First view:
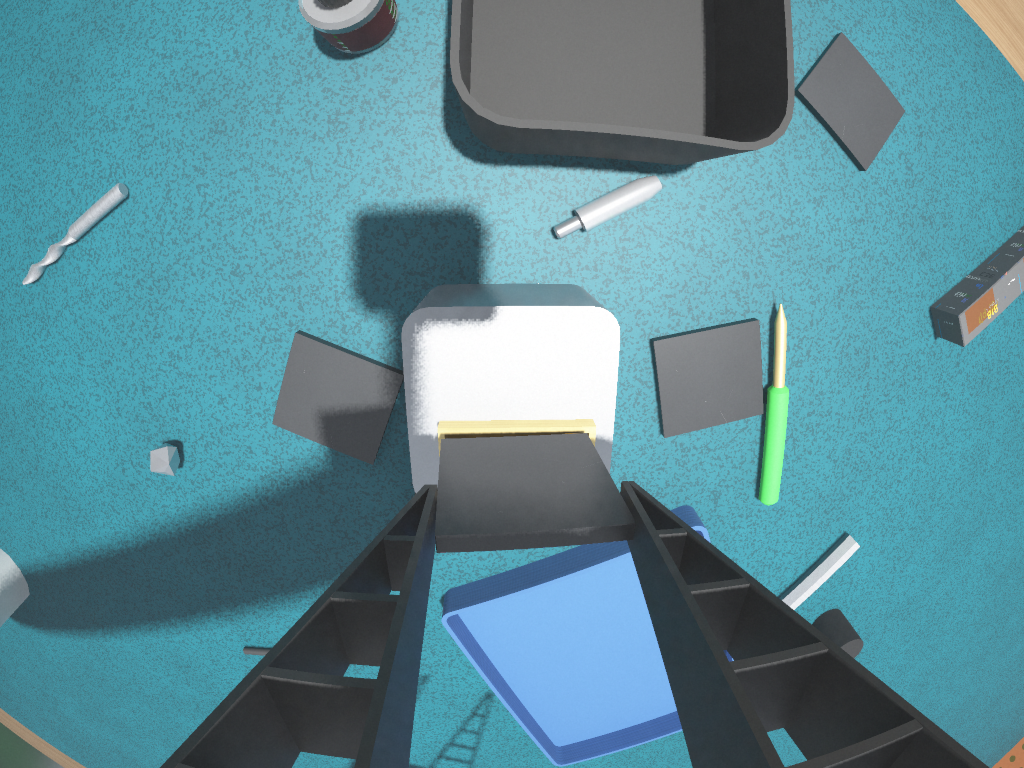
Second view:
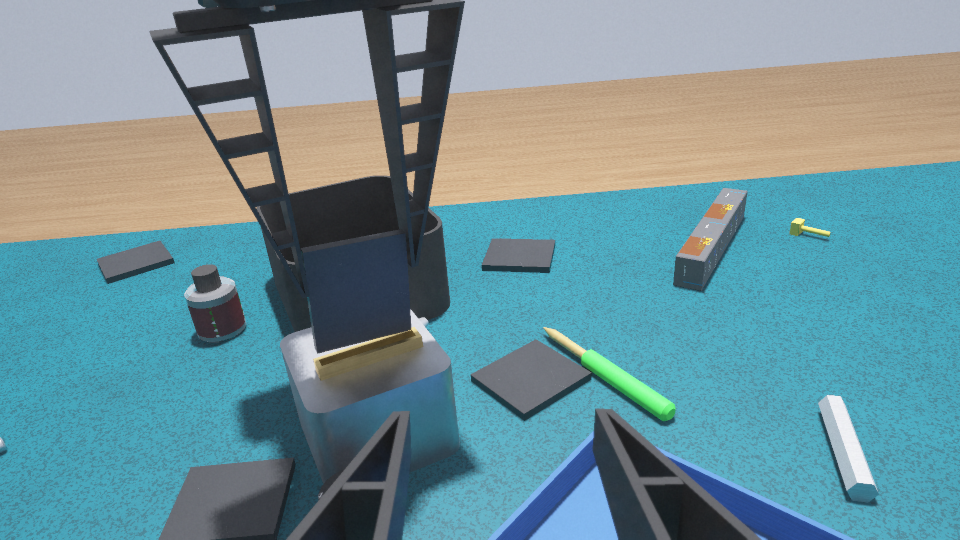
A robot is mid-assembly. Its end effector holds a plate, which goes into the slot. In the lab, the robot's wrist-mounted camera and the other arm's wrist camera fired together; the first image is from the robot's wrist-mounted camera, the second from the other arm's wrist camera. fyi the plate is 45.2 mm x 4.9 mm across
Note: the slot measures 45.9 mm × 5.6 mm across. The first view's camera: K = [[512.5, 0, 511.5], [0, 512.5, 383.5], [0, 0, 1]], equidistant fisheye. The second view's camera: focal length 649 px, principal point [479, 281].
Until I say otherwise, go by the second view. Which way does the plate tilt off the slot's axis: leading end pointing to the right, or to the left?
Left
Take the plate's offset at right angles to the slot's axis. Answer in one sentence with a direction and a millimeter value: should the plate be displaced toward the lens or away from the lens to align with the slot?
It should be displaced 1.3 mm toward the lens.
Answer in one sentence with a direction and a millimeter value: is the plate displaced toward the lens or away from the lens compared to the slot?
It is displaced 1.3 mm away from the lens.
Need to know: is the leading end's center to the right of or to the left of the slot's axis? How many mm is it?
1.2 mm left
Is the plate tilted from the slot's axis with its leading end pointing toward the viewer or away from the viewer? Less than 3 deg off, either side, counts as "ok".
ok
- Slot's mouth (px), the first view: [517, 441]
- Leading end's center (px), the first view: [514, 443]
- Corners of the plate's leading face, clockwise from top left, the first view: [441, 438], [586, 432], [585, 446], [441, 452]
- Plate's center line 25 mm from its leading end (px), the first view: [524, 483]
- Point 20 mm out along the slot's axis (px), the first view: [519, 472]
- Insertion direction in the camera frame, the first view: [-0.03, -0.32, 0.95]
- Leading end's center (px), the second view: [364, 339]
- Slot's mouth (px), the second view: [368, 347]
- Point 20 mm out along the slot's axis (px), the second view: [361, 311]
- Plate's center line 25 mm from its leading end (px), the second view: [359, 292]
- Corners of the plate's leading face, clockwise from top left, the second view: [314, 348], [407, 325], [411, 330], [317, 354]
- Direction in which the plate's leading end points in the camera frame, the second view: [0.00, 0.89, 0.47]
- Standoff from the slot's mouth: 4.1 mm
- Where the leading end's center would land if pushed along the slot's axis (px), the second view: [365, 346]
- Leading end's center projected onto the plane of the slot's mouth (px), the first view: [514, 437]
